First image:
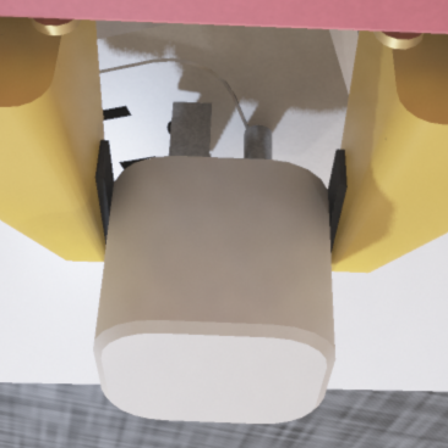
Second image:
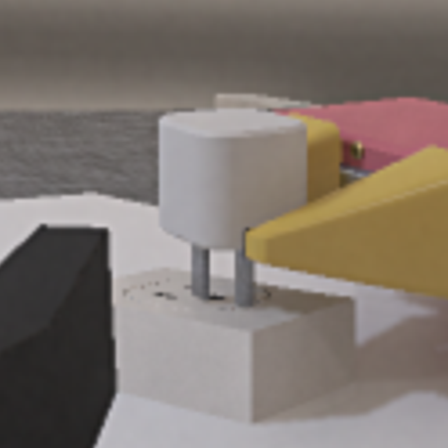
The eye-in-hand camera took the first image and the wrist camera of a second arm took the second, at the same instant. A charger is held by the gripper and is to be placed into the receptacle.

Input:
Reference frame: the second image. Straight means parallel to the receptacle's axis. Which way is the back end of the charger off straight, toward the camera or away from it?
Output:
Toward the camera, by 4.7°.
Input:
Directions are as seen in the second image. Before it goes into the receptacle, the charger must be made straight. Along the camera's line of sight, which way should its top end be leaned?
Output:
Away from the camera
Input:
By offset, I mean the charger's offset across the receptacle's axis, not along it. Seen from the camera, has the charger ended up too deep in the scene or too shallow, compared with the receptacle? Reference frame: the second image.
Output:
Too shallow
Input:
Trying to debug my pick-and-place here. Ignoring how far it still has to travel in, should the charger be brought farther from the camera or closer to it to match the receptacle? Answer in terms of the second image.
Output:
Farther
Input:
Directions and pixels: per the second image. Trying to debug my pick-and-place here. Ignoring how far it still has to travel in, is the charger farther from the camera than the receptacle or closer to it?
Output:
Closer
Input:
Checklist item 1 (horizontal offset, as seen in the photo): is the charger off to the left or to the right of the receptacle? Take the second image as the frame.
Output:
Right
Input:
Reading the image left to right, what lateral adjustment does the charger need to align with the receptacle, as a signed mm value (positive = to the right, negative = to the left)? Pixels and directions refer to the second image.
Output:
-9 mm
